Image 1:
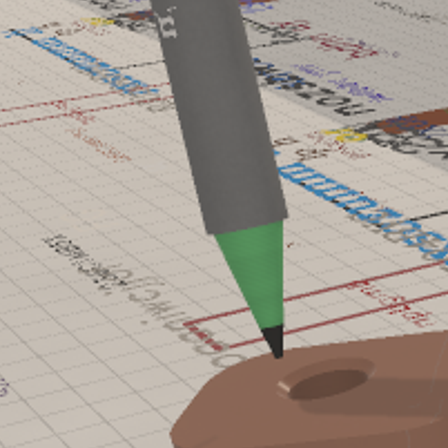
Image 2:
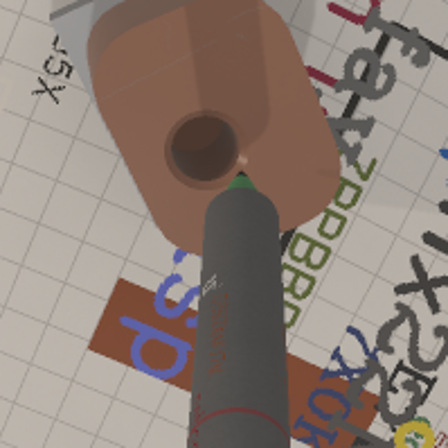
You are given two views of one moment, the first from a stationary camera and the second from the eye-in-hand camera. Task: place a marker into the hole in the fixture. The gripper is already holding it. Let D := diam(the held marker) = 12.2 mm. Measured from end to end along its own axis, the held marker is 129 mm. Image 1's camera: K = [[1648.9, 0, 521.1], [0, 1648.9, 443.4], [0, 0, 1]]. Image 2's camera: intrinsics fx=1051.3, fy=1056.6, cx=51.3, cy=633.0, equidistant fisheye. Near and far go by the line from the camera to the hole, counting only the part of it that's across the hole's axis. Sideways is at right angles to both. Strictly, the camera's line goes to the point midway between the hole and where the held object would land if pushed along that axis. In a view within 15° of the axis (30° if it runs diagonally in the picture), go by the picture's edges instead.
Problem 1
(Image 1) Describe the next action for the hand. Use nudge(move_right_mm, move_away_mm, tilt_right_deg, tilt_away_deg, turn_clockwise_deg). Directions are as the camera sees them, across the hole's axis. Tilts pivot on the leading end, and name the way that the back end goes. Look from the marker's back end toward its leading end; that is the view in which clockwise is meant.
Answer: nudge(6.0, 2.0, -1, -11, 0)
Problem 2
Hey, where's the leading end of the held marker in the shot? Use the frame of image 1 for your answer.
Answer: [279, 357]
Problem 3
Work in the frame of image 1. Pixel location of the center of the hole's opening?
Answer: [326, 378]
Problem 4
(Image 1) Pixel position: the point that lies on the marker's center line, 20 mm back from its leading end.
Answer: [247, 225]
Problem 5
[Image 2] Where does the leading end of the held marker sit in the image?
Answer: [241, 174]
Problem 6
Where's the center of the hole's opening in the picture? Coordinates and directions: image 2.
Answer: [206, 150]
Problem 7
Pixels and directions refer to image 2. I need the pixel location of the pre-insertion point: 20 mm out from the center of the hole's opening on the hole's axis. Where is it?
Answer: [222, 181]
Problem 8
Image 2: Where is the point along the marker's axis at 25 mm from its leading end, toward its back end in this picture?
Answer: [241, 234]
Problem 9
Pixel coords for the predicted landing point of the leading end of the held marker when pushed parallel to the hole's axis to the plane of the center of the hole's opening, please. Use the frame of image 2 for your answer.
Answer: [236, 165]
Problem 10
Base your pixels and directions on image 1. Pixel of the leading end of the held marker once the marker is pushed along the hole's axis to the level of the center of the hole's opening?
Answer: [288, 392]
